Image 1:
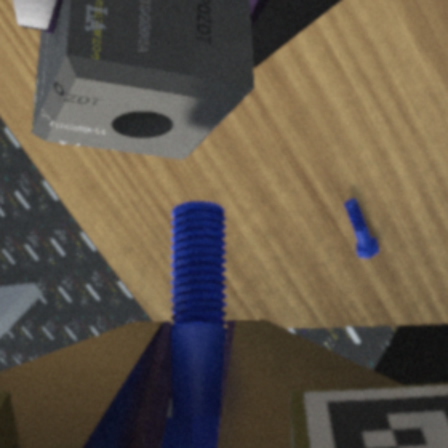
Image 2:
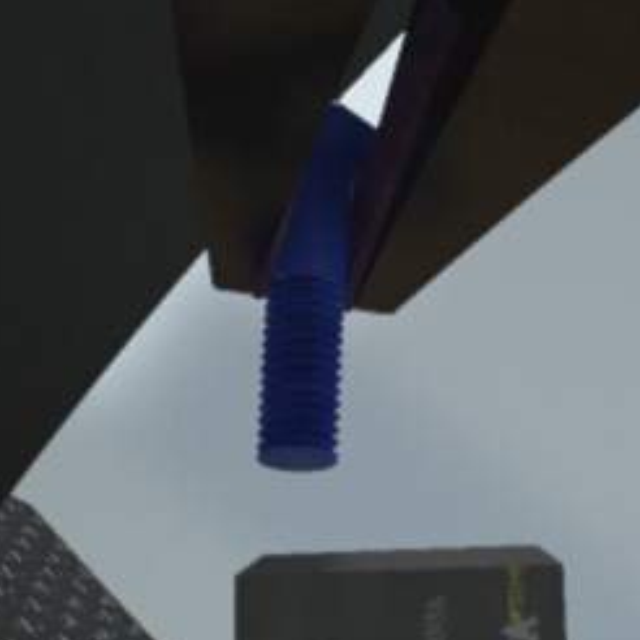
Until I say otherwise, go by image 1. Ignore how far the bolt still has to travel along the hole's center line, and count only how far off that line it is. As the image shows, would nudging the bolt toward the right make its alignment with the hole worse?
Yes
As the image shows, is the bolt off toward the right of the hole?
Yes
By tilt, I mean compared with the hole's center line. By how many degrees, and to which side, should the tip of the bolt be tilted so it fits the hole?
2° to the left
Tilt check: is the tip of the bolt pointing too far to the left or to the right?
right
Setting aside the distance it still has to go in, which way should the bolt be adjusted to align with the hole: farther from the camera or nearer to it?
Nearer
